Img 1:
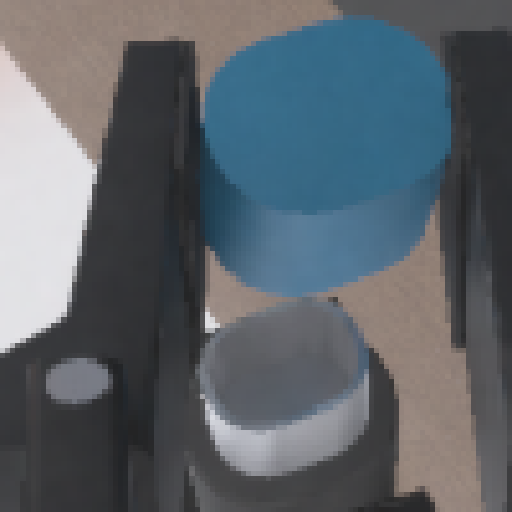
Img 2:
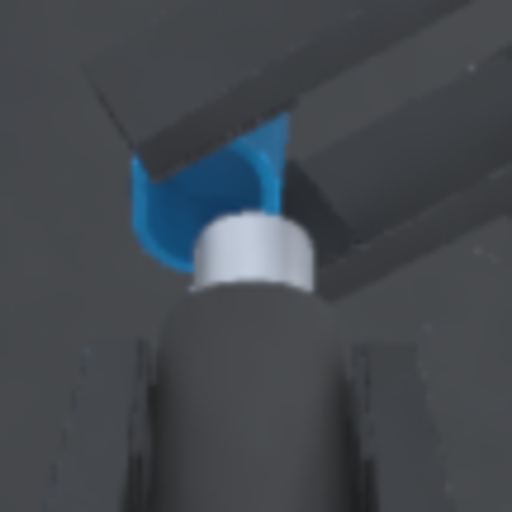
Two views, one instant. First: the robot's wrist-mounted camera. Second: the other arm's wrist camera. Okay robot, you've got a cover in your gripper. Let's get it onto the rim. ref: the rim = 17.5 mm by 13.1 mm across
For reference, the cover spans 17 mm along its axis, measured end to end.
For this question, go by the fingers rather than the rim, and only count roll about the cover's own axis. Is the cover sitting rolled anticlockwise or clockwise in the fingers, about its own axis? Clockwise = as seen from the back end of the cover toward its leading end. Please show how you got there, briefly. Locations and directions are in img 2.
Across its leading end, its midline runs from x=131, y=200 to x=276, y=210
Square in the fingers, that would run from x=136, y=222 to x=272, y=188
So it's rolled about 21° anticlockwise
Final answer: Anticlockwise
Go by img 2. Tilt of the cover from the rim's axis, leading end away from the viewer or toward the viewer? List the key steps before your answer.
Leading end at x=203, y=205
10 mm back along its center line: x=211, y=160
If it were straight, that would be at x=206, y=154
The difference has a component of 5.5 px away from the viewer
At about 5.96 px/mm, that's 5.5 / 5.96 = 0.9 mm
Its back end leans asin(0.9 / 10) = 5° that way, so its leading end points toward the viewer
Final answer: Toward
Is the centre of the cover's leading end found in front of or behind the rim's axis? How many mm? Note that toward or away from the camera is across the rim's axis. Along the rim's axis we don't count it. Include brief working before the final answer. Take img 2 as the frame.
Img 2: leading end at x=203, y=205, rim at x=253, y=271
Img 1: leading end at x=314, y=203, rim at x=283, y=363
Let g be the gap along the axis, d the offset away from img 2's camera, and s the offset to the right in img 2
s ≈ -6.1 mm
In img 2 it looks 8.2 mm out along the axis: 0.69 g - 0.72 d - 0.02 s = 8.2
In img 1 it looks 4.7 mm across the axis (right is positive): 0.95 d + 0.3 s = 4.7
Solving: g = 18.9 mm, d = 6.9 mm
Final answer: 6.9 mm behind
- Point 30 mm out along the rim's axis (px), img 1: x=267, y=224
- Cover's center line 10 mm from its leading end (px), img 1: x=323, y=152
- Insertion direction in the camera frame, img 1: [0.03, 0.56, 0.83]
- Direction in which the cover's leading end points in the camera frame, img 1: [-0.08, 0.53, 0.84]
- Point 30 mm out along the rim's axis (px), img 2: x=256, y=108
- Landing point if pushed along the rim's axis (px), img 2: x=198, y=312
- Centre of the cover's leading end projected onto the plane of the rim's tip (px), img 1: x=320, y=290
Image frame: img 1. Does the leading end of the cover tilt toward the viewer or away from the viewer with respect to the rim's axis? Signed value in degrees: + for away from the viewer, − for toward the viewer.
2
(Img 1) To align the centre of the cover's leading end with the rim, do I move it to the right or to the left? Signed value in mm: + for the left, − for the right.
4.4
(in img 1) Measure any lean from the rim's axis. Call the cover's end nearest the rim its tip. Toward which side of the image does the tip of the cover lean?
Left
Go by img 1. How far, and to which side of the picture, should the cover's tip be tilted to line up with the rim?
6° to the right
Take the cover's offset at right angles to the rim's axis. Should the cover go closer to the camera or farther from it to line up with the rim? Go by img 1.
Closer
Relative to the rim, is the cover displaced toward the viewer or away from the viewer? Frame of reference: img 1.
Away from the viewer
